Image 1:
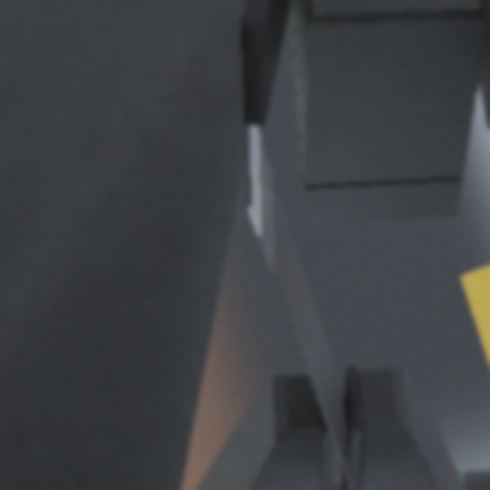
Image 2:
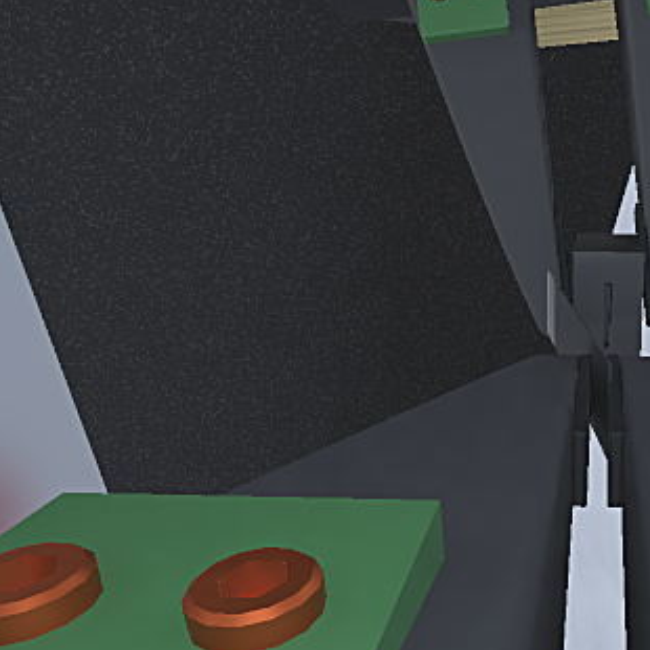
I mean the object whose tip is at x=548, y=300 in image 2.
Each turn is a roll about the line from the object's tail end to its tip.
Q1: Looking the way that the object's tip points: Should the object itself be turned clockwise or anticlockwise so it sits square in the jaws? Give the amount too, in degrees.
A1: 0°
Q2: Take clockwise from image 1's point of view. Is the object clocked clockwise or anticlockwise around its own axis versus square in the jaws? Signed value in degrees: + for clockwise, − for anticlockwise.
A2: 0
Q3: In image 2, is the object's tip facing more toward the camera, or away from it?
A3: Away
